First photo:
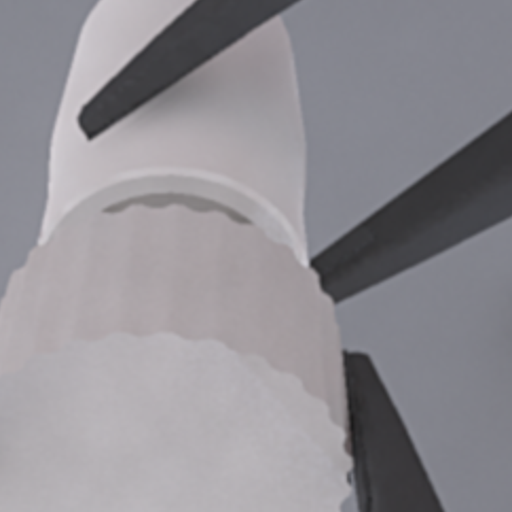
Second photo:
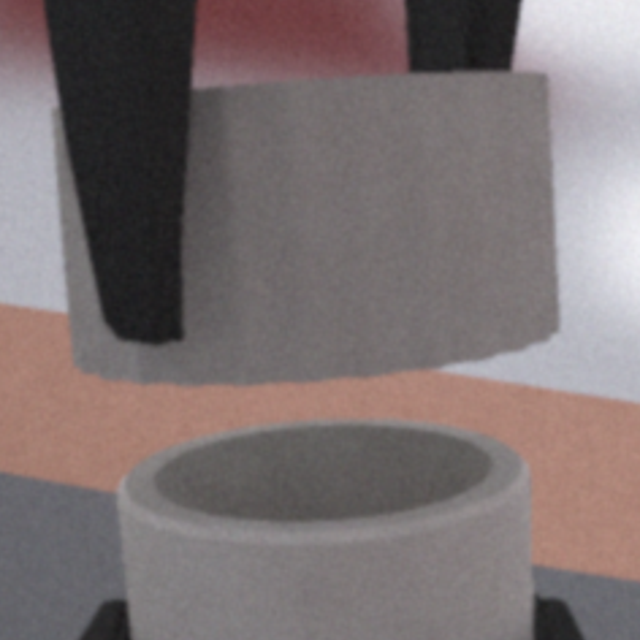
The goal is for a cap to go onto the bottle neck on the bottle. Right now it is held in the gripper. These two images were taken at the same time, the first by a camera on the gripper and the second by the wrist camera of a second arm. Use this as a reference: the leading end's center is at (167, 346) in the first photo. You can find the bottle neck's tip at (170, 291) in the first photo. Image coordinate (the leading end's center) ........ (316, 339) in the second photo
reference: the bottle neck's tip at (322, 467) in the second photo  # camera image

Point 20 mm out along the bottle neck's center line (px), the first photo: (166, 381)
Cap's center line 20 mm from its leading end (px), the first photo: (159, 454)
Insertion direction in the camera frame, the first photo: [-0.05, -0.50, 0.87]
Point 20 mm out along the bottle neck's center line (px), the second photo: (312, 265)
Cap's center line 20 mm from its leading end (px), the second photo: (302, 131)
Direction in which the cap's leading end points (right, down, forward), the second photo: [0.05, 0.98, 0.20]
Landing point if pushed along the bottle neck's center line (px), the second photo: (323, 467)
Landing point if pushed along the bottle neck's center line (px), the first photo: (170, 291)

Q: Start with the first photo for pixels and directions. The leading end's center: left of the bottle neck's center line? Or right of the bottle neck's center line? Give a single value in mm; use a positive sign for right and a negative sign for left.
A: 0

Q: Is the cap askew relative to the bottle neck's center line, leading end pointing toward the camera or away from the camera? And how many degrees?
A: Toward, 3°

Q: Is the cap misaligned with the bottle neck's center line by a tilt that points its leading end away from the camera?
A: No

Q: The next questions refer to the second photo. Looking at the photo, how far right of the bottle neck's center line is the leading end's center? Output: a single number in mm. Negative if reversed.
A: 0

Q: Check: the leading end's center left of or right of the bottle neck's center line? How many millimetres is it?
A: 0 mm
